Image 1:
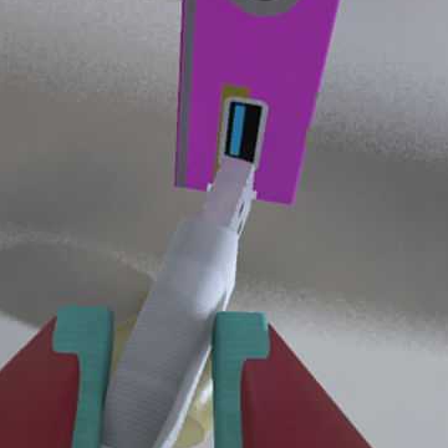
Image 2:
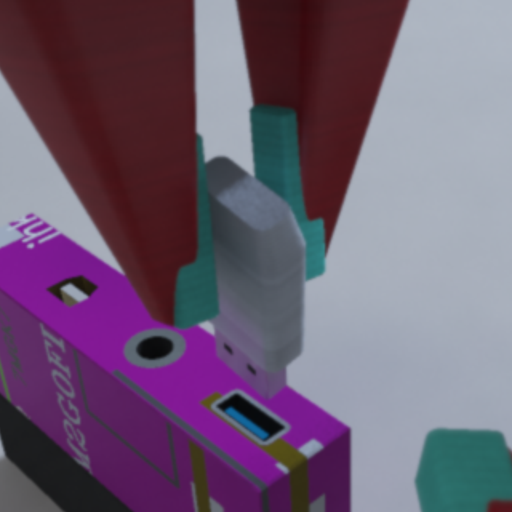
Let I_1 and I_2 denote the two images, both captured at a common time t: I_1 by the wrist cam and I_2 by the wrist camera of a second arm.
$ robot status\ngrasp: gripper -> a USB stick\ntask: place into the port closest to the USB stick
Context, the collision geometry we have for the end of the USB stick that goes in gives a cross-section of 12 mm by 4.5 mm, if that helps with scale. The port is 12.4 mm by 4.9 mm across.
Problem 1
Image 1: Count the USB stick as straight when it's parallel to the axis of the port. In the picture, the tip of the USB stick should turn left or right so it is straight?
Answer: left
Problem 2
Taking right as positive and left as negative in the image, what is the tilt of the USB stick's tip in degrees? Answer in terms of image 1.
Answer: 10°
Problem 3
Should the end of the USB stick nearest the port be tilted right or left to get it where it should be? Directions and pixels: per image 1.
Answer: left
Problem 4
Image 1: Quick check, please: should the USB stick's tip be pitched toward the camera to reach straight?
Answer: No
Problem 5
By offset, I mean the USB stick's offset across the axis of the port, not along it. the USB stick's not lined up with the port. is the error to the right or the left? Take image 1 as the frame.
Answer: to the right
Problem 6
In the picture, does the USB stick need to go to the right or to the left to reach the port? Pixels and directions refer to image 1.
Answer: It needs to go to the left.
